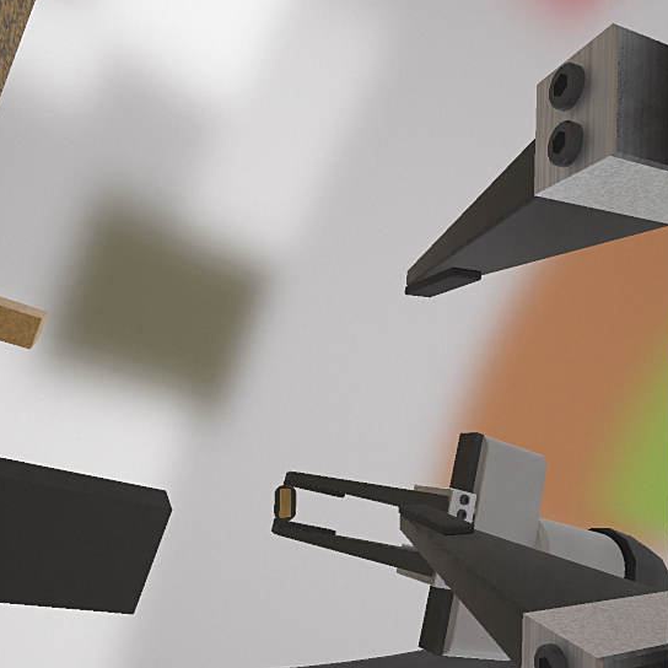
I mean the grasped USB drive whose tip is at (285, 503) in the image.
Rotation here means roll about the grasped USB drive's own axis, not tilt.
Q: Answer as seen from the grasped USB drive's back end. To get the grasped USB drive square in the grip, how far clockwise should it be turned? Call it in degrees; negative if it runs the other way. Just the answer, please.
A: -14
